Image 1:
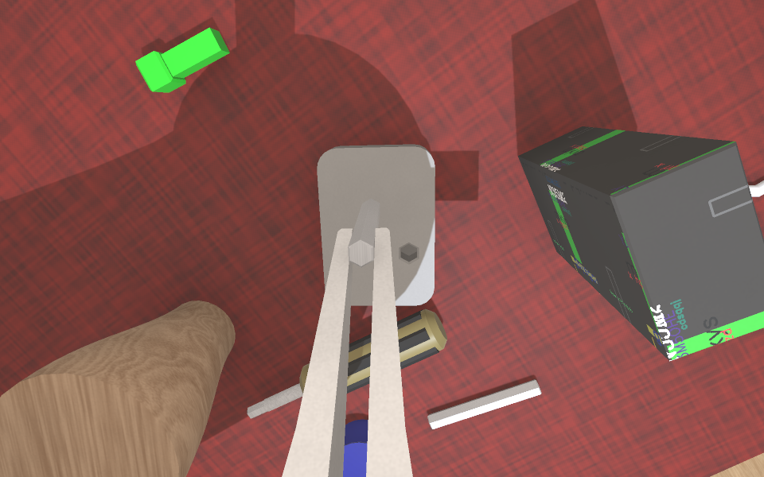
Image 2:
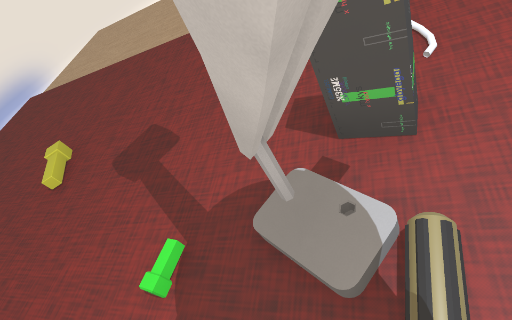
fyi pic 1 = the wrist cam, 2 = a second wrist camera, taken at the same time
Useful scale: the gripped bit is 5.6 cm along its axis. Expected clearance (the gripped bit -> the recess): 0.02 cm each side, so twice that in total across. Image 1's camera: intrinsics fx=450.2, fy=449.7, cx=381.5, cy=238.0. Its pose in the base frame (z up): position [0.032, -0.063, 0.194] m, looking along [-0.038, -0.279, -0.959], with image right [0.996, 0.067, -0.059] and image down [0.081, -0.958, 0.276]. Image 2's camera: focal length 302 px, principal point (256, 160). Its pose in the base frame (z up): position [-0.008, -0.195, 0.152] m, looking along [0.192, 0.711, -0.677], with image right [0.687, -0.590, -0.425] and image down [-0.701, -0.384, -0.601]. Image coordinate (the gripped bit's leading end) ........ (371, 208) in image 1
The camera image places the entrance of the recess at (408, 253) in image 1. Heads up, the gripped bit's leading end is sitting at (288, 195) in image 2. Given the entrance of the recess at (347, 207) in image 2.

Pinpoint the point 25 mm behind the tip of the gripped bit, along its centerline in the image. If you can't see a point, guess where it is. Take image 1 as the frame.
(367, 224)
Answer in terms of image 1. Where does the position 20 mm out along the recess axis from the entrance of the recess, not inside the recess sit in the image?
(408, 269)
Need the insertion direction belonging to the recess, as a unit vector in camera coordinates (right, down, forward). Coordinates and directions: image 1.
[0.06, -0.28, 0.96]
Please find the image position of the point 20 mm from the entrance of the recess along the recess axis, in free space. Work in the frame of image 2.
(337, 186)
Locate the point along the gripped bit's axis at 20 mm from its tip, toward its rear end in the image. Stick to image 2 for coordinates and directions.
(274, 172)
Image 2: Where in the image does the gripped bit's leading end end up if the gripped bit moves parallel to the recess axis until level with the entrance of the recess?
(297, 209)
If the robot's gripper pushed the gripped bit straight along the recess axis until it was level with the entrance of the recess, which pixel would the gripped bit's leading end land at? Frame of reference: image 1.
(374, 200)
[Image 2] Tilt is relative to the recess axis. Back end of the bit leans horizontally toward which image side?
Right
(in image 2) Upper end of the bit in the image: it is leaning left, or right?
right
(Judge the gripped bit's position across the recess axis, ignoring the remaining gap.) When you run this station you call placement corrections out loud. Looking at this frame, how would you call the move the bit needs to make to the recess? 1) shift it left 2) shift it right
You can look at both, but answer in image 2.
2
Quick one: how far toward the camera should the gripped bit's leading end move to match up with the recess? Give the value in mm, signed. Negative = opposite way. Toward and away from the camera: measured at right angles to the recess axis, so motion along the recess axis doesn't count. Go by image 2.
+13
